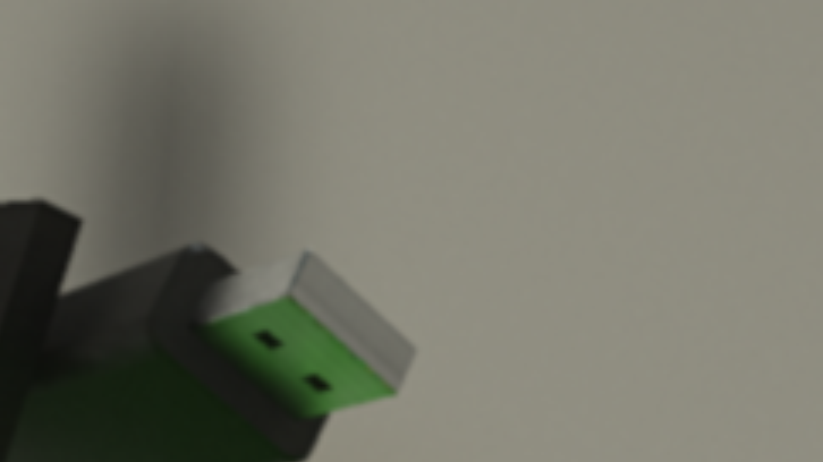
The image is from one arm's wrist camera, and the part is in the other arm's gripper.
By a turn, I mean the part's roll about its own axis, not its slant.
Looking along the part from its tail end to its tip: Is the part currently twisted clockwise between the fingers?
no
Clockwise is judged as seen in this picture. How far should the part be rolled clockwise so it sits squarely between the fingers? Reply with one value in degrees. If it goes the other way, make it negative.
-16.2
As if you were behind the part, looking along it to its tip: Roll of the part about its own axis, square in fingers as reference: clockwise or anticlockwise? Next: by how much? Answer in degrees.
anticlockwise, 16.2°
